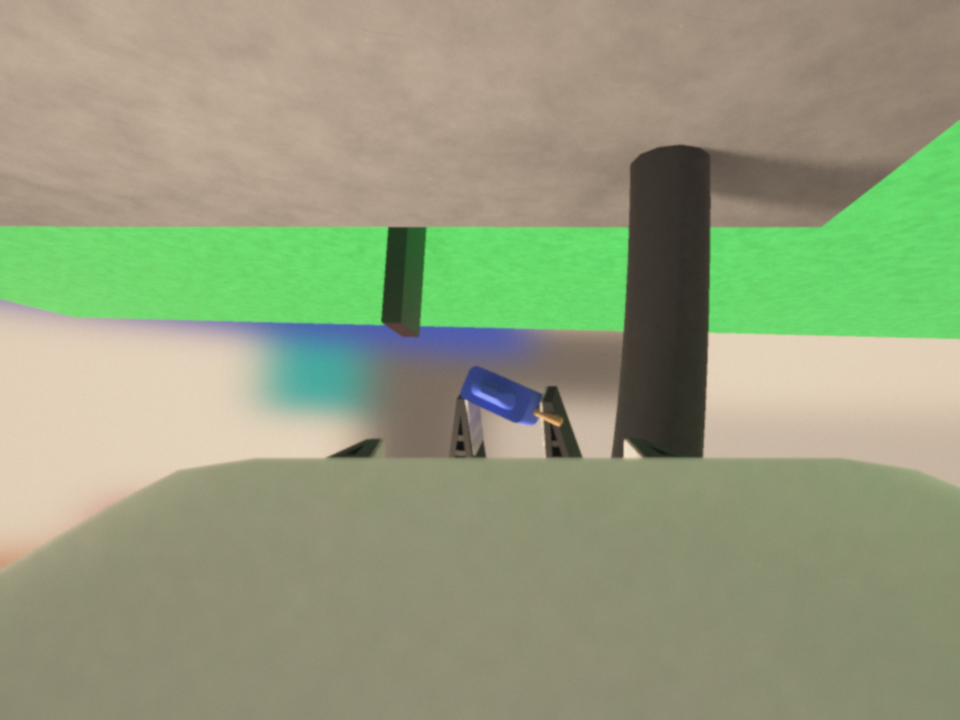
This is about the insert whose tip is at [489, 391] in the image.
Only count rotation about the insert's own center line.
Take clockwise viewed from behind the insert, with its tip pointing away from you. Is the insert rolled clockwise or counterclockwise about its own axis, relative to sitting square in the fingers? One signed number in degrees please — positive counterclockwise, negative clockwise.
22
